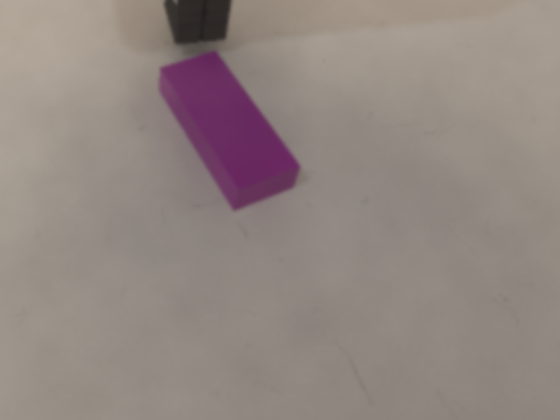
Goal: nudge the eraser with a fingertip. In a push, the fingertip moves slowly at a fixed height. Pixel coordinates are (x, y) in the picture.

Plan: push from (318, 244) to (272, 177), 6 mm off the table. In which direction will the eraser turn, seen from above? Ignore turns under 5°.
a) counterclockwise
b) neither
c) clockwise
b
